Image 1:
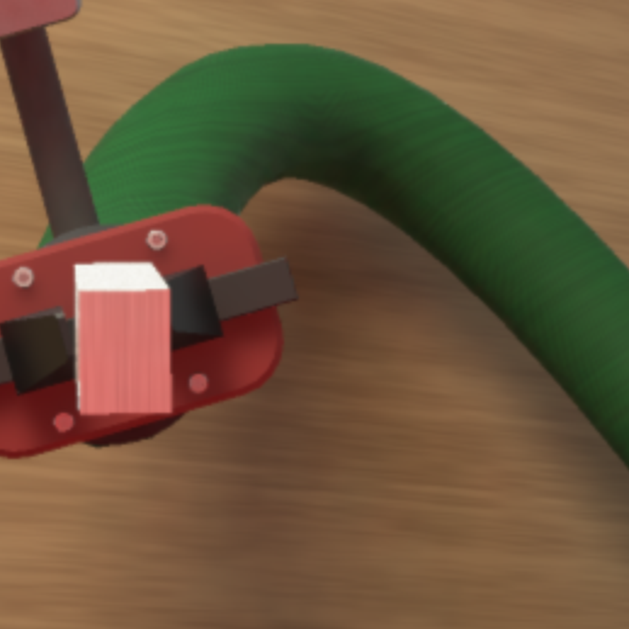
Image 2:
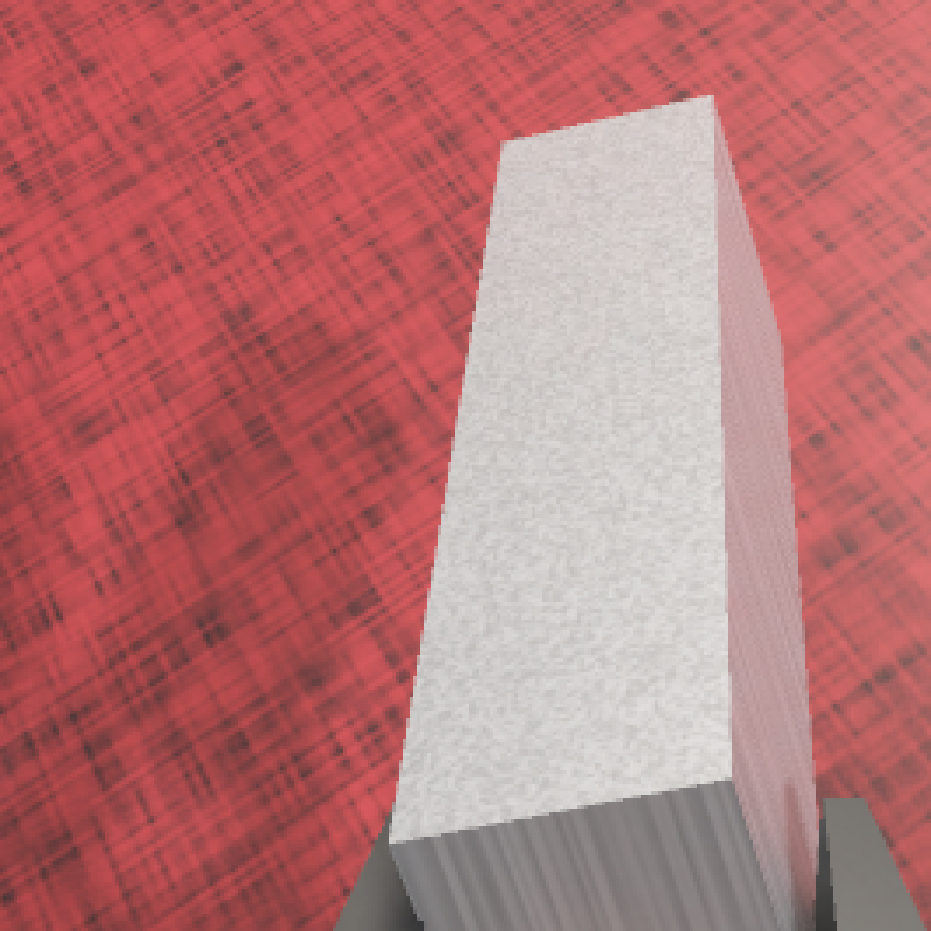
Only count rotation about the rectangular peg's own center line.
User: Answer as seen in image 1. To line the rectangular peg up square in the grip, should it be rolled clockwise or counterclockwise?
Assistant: counterclockwise

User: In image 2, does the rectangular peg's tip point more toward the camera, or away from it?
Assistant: away

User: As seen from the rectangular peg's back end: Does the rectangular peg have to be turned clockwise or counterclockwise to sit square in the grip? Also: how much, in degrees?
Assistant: 15° clockwise
